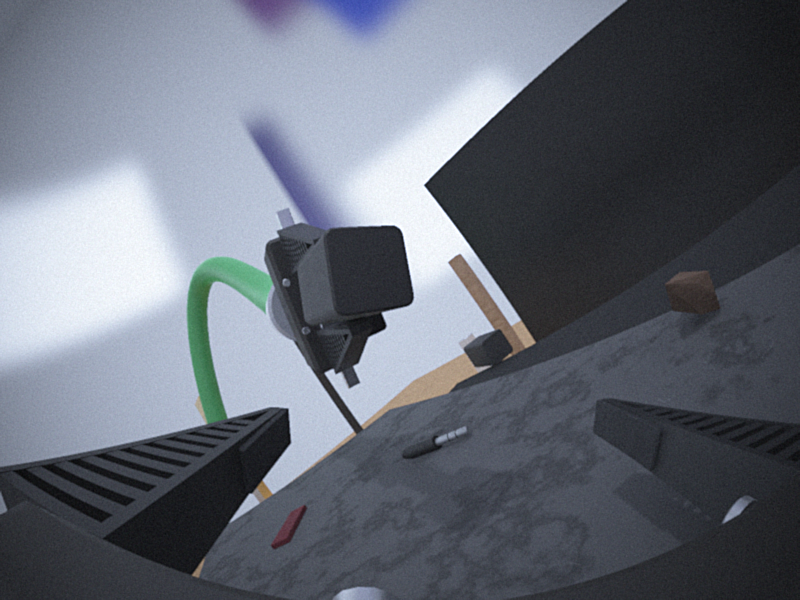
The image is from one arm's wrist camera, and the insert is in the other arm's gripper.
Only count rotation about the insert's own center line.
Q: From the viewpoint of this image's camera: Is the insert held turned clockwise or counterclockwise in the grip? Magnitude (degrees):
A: Clockwise, 14 degrees
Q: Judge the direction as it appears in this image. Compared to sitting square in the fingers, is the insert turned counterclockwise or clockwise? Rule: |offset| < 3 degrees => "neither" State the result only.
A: Clockwise
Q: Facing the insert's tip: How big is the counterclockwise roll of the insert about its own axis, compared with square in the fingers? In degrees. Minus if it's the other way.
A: -14
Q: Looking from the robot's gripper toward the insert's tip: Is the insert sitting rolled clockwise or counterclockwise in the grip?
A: Counterclockwise
